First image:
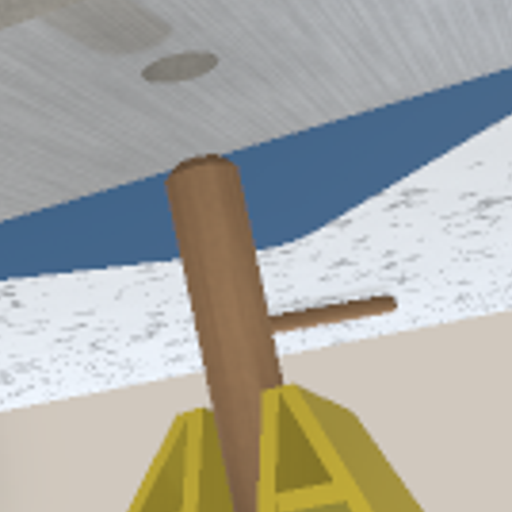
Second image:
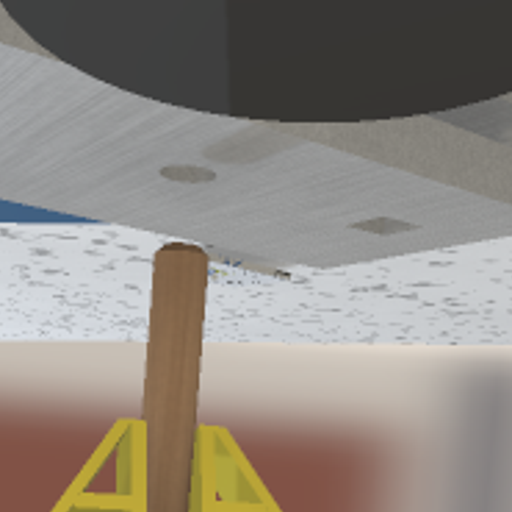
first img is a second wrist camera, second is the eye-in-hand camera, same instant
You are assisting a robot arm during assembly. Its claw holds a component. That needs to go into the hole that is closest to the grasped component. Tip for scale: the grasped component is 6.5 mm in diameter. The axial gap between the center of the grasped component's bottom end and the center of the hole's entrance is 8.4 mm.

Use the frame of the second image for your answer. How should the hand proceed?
It's lined up and straight, so slide it straight in.
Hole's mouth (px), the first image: (180, 68)
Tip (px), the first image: (199, 163)
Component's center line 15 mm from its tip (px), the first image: (235, 334)
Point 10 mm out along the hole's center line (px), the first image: (204, 181)
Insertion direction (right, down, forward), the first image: [-0.21, -0.98, 0.00]
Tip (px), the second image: (182, 246)
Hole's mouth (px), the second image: (187, 174)
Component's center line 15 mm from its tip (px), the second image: (172, 375)
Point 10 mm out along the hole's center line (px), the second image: (181, 260)
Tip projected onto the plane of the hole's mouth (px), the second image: (188, 173)
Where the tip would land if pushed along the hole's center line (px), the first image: (178, 67)
